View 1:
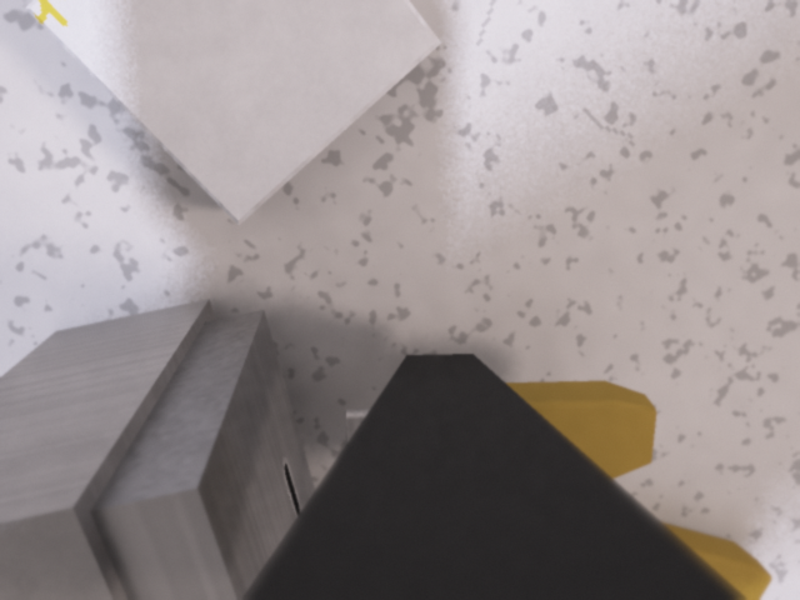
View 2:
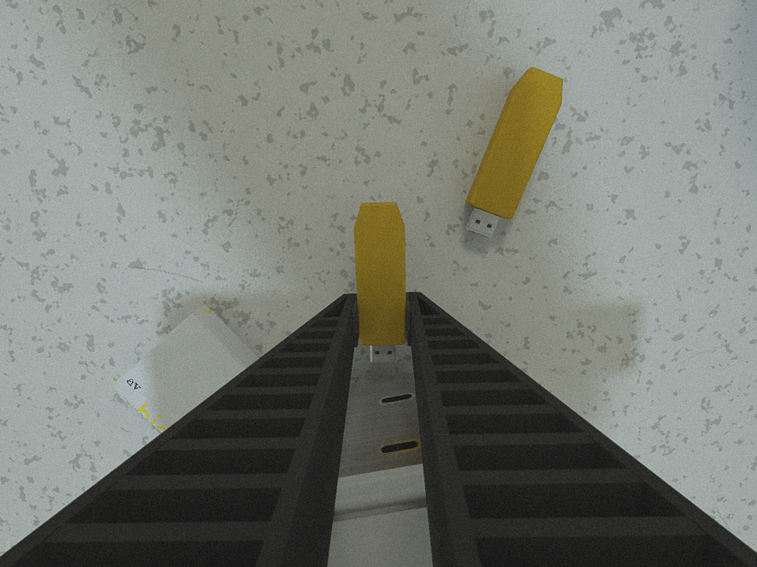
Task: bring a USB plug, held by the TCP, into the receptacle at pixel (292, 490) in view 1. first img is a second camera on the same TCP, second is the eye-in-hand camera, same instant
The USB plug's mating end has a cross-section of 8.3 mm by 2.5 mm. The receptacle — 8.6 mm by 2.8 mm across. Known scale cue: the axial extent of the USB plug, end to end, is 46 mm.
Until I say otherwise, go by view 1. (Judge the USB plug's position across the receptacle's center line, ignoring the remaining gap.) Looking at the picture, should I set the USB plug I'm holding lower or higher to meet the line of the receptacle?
lower
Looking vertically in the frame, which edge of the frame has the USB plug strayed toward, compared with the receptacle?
The top edge
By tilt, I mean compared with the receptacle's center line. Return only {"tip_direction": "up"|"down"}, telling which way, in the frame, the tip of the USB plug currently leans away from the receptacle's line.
{"tip_direction": "up"}
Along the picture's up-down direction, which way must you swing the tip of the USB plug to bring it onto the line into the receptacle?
Downward
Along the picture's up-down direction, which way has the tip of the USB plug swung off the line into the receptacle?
Upward
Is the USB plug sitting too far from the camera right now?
Yes
